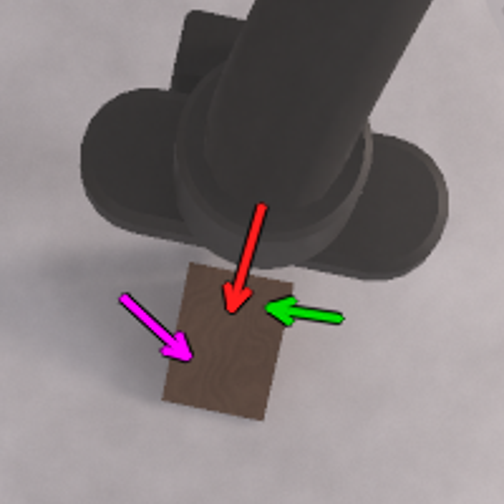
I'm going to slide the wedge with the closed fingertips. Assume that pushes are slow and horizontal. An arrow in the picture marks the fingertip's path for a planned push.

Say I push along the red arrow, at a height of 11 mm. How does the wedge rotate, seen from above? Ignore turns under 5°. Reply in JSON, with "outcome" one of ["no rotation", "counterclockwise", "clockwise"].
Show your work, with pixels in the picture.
The push goes from (261, 207) to (231, 308).
In the picture, it goes mostly down.
The center of mass is at (230, 326).
The push's line passes through the center of mass.
Pushing down, through the center of mass, slides it with almost no turn.
Answer: {"outcome": "no rotation"}
